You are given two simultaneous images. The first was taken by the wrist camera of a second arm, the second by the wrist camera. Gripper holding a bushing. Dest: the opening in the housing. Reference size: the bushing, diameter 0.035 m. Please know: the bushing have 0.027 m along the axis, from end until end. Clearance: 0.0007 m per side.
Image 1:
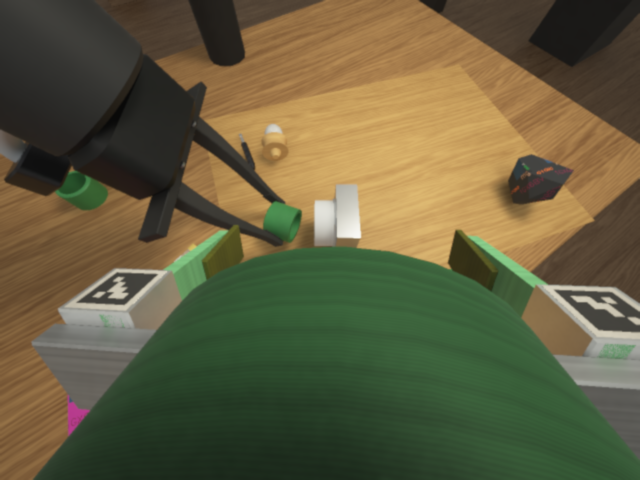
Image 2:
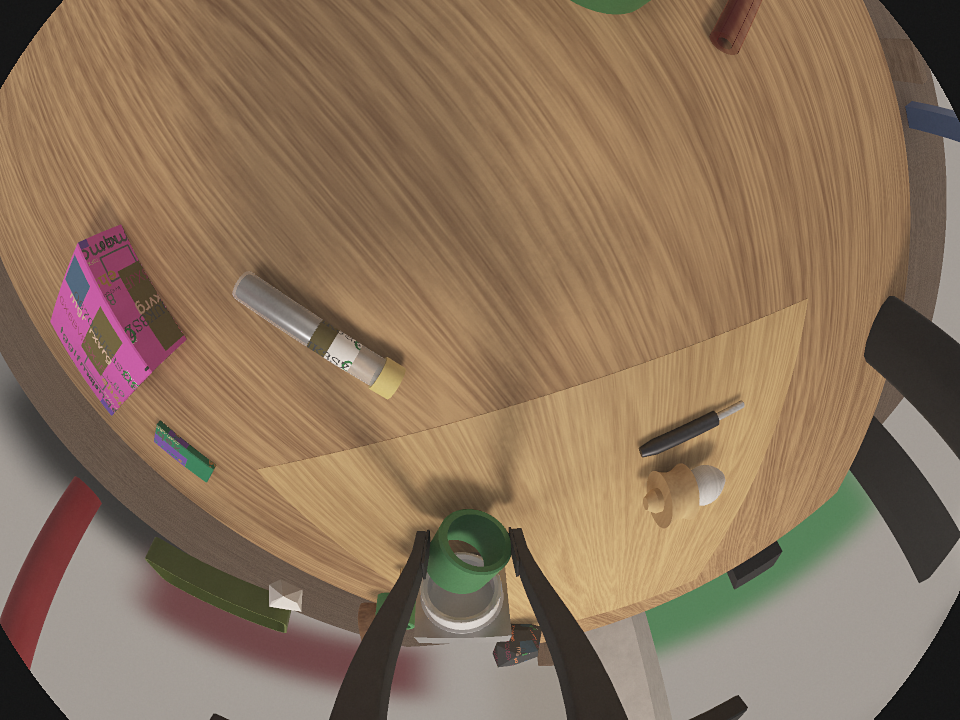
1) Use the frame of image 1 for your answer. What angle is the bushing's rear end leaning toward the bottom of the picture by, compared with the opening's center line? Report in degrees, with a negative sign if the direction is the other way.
-17

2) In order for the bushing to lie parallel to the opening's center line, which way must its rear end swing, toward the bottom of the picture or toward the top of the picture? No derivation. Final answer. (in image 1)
down

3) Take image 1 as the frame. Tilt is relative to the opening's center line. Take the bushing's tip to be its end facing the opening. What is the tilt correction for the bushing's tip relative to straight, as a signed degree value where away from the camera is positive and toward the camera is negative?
+10°

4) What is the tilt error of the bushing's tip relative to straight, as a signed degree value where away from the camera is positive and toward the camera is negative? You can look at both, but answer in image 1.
-10°

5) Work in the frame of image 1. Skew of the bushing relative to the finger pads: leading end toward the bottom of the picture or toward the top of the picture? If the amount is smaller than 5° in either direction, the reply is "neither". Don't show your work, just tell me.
down

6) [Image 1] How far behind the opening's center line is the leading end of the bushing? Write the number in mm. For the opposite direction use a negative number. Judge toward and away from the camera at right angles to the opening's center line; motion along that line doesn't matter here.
5.7

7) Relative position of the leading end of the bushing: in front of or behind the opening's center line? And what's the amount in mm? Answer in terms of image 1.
5.7 mm behind

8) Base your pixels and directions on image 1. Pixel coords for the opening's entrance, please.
[314, 223]

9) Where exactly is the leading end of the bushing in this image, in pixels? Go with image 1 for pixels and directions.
[295, 226]

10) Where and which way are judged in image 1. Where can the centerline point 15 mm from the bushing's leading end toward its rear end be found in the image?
[281, 221]

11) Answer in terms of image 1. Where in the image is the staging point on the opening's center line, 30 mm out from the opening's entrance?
[283, 222]

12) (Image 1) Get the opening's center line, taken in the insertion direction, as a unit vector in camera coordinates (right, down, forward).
[1.00, 0.01, 0.01]

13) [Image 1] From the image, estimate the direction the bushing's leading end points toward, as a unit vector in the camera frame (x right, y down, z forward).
[0.94, 0.32, -0.16]

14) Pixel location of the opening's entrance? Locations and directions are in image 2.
[460, 586]

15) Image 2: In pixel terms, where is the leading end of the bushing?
[458, 562]

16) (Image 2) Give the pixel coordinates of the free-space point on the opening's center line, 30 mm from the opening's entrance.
[458, 566]

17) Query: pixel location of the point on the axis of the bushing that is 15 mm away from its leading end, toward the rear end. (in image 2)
[468, 550]

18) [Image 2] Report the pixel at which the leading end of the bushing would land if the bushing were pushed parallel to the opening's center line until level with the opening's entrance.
[459, 575]

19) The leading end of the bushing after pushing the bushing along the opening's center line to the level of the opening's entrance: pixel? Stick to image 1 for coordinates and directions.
[314, 226]
